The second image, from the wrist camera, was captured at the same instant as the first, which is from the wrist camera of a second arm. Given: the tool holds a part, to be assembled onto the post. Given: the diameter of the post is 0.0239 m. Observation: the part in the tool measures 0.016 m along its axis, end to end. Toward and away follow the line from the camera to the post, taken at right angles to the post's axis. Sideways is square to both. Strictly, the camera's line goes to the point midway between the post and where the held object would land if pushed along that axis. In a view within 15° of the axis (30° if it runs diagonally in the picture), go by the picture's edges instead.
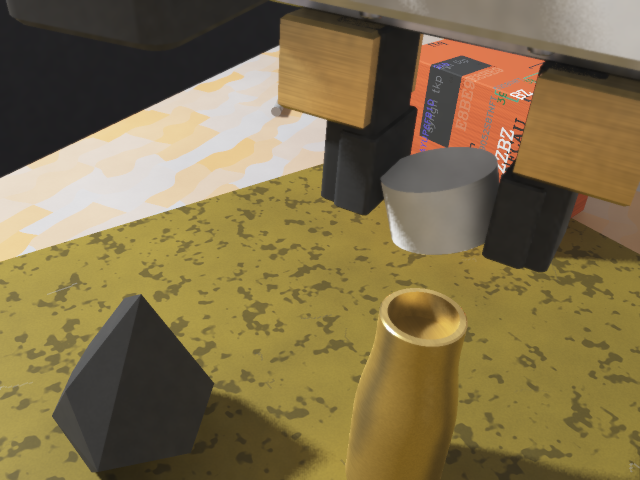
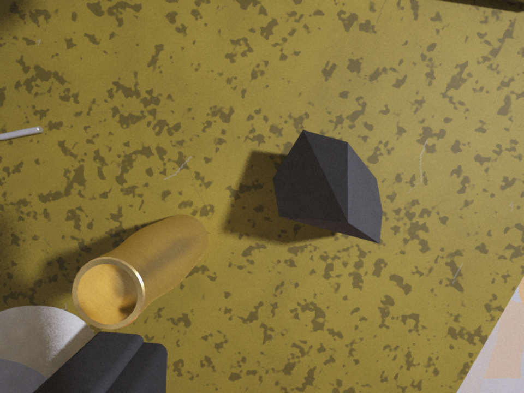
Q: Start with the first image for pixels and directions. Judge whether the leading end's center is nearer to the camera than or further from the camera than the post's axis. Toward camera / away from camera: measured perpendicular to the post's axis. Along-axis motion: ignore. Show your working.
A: The first image: leading end at (446, 228), post at (423, 314)
The second image: leading end at (27, 368), post at (107, 294)
Let g be the gap along the axis, d the offset away from the first image's camera, and s the offset to the right in the first image
s ≈ 1.3 mm
In the first image it looks 22.5 mm out along the axis: 0.77 g + 0.63 d = 22.5
In the second image it looks 2.9 mm across the axis (down is positive): 0.91 d - 0.42 s = 2.9
Solving: g = 26.1 mm, d = 3.8 mm
=> Further

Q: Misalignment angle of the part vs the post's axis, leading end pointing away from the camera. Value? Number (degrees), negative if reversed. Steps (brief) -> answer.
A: Leading end at (446, 228)
10 mm back along its center line: (441, 192)
If it were straight, that would be at (453, 193)
The difference has a component of 1.2 px further from the camera
At about 1.97 px/mm, that's 1.2 / 1.97 = 0.6 mm
Its tail end leans asin(0.6 / 10) = 3° that way, so its leading end points nearer to the camera
=> -3

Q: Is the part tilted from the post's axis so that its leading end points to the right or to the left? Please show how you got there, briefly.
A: Leading end at (446, 228)
10 mm back along its center line: (441, 192)
If it were straight, that would be at (453, 193)
The difference has a component of 12.3 px to the left
At about 4.15 px/mm, that's 12.3 / 4.15 = 3.0 mm
Its tail end leans asin(3.0 / 10) = 17° that way, so its leading end points to the right
=> Right

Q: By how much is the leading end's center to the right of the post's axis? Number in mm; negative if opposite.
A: +1.3
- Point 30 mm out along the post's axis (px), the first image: (442, 221)
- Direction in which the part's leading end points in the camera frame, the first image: [0.21, 0.88, 0.43]
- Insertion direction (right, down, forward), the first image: [-0.06, 0.83, 0.56]
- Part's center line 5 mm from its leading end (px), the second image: (12, 386)
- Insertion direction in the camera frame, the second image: [0.03, -0.05, 1.00]
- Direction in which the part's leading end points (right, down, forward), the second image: [-0.28, -0.05, 0.96]
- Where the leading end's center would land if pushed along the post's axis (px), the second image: (106, 306)
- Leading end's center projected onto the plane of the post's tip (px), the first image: (430, 306)

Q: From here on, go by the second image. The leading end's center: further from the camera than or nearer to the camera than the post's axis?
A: Further
